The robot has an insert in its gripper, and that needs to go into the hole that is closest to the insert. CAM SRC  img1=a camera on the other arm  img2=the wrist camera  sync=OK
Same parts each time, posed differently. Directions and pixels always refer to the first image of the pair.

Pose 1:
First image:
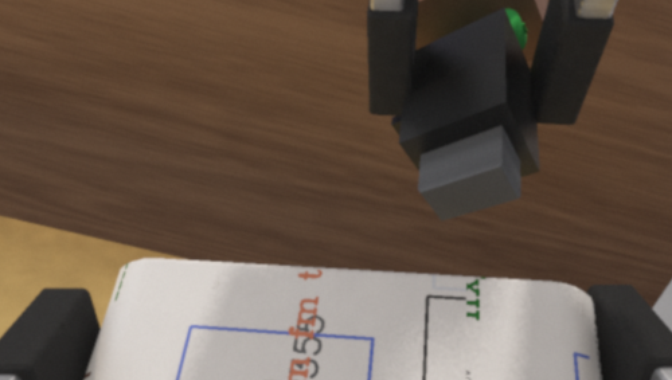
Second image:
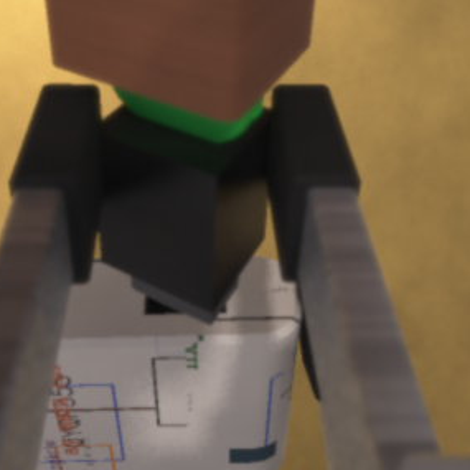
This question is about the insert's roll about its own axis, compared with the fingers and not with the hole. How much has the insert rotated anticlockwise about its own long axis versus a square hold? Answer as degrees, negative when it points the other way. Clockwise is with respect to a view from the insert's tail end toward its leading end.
-30.9
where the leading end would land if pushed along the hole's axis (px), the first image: x=468, y=270

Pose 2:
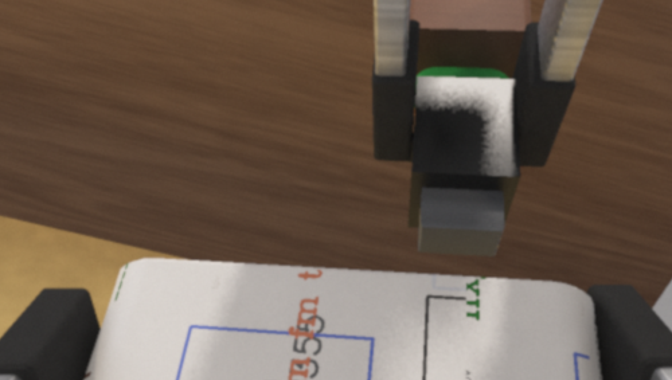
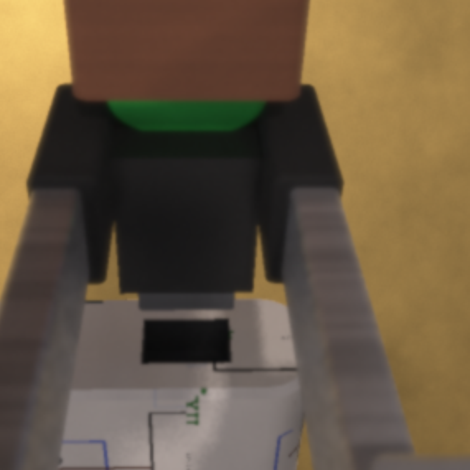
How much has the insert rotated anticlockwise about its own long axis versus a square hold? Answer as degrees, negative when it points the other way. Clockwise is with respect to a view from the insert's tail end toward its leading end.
0.0
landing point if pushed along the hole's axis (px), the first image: x=458, y=302

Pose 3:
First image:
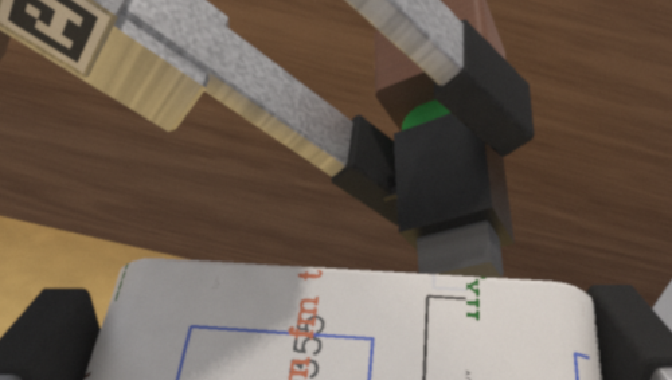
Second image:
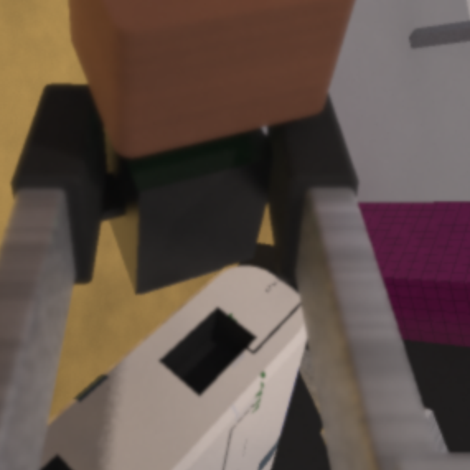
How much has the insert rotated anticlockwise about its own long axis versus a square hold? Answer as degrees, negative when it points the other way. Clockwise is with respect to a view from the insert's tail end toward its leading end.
20.9
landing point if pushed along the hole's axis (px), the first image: x=461, y=329
